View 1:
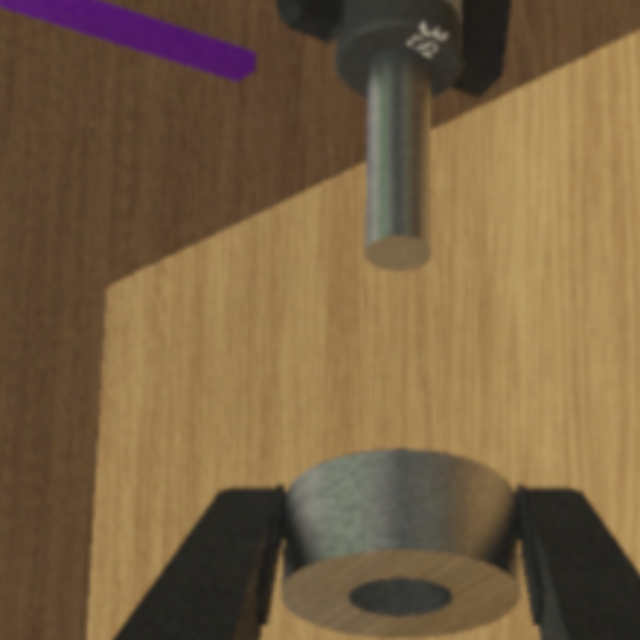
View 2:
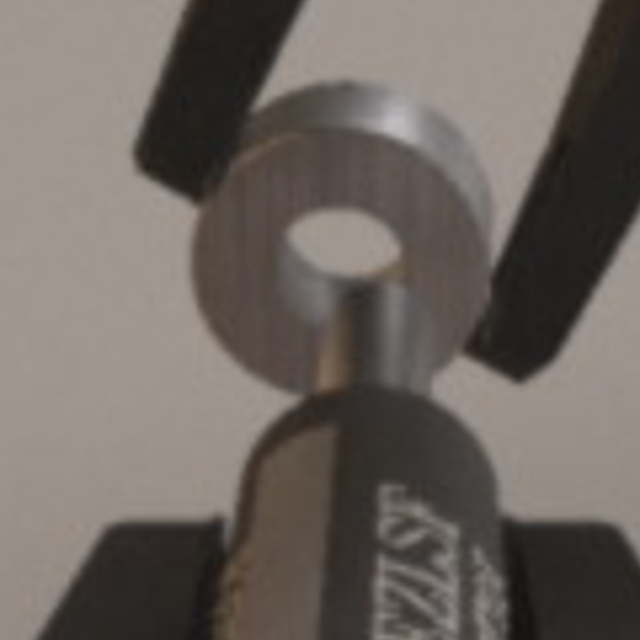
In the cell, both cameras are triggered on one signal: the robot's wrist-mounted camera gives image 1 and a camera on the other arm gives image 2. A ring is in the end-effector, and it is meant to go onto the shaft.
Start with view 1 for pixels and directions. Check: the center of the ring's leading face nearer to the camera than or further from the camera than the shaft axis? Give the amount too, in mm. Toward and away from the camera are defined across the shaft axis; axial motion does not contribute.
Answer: 7 mm further
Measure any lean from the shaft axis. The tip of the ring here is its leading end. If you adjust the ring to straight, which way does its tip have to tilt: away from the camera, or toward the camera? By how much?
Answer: Toward the camera, 4 degrees
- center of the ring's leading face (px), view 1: (400, 500)
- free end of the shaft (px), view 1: (398, 253)
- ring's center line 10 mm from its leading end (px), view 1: (400, 589)
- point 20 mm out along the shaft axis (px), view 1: (397, 417)
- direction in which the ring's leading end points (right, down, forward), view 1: [0.00, -0.86, 0.51]
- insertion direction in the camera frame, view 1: [0.00, -0.89, 0.45]
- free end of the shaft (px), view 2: (378, 331)
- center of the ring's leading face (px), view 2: (339, 270)
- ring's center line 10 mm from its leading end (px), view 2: (348, 222)
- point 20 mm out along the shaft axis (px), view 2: (383, 233)
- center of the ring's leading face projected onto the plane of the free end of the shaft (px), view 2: (325, 405)
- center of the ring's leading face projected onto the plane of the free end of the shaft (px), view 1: (401, 284)
